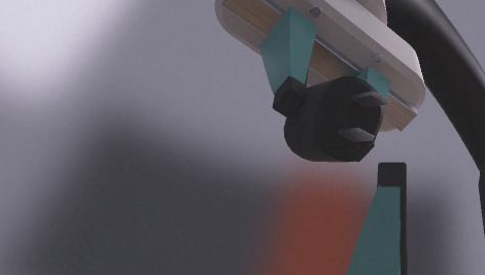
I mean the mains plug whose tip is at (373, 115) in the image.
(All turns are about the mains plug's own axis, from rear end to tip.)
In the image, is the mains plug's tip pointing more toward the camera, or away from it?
Toward
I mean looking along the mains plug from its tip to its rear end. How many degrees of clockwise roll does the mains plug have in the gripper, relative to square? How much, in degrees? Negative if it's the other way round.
-6
